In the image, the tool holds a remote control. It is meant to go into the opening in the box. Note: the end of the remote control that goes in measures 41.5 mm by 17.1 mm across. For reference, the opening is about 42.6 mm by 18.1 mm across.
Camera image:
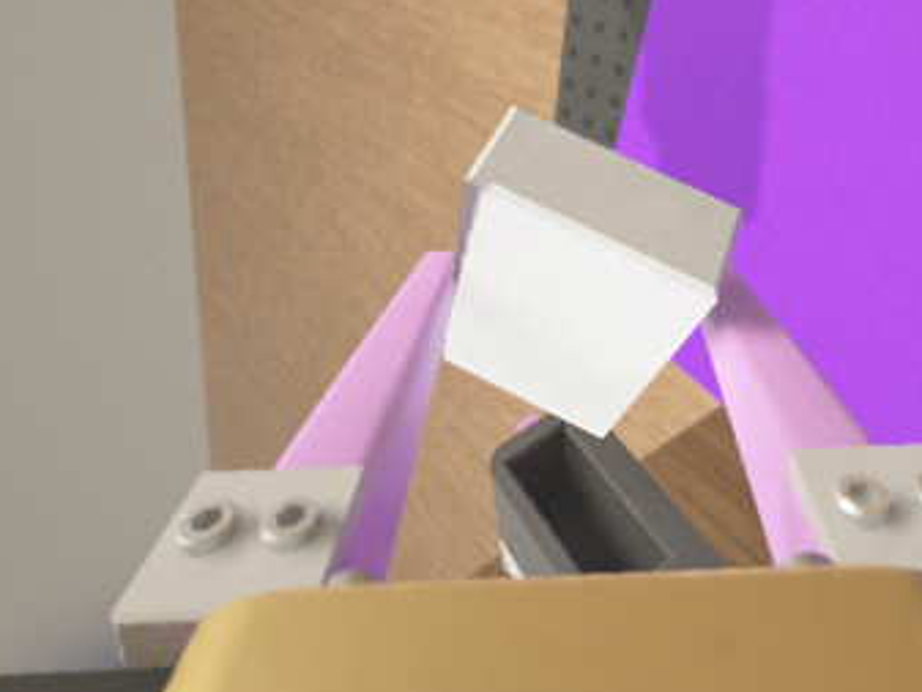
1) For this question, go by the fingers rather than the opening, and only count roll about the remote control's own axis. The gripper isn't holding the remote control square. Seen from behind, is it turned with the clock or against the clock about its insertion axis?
It's turned with the clock.

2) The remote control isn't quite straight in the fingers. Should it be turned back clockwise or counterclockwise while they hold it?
It should be turned back counterclockwise, 25 degrees.

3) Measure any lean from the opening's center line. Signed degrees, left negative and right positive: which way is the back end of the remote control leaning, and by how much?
+10°

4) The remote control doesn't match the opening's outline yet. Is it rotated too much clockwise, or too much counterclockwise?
It's rotated too much counterclockwise.

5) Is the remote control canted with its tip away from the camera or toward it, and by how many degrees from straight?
Tip away from the camera, 20°

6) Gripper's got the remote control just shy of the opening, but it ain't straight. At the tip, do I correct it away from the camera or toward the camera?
Toward

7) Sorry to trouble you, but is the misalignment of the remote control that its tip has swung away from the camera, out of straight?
Yes

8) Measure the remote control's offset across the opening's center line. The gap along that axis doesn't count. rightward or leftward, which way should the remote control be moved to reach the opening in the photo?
rightward

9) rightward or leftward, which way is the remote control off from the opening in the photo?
leftward

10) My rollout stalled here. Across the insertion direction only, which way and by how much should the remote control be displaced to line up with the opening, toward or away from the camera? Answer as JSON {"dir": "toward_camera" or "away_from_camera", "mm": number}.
{"dir": "toward_camera", "mm": 16}

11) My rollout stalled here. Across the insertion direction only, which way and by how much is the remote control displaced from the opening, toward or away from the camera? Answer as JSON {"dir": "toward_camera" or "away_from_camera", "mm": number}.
{"dir": "away_from_camera", "mm": 16}
